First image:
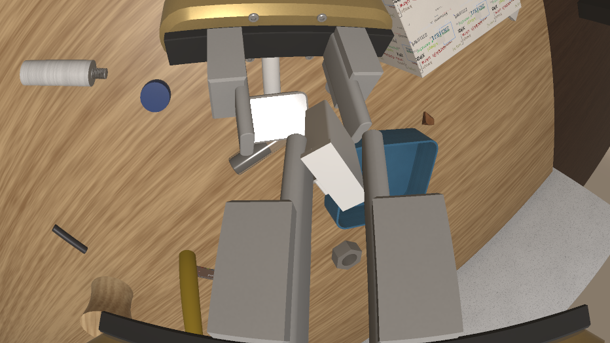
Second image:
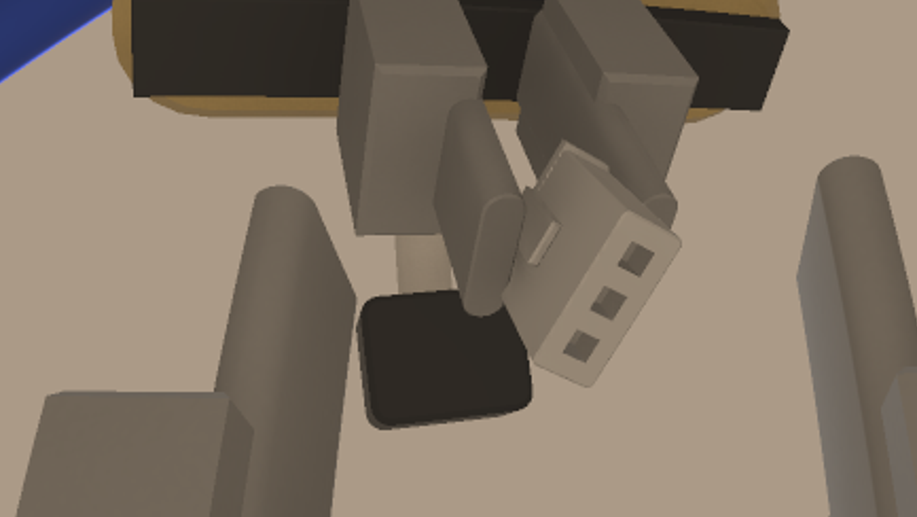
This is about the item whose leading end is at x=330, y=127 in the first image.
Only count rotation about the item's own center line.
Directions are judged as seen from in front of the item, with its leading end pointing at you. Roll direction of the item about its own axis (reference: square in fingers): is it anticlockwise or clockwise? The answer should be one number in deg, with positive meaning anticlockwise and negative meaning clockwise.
-26.0
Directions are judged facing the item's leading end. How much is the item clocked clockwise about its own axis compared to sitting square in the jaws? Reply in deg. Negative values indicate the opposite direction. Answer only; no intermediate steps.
26.0
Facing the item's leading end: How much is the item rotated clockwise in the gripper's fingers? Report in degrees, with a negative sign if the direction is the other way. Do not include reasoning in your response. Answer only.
26.0
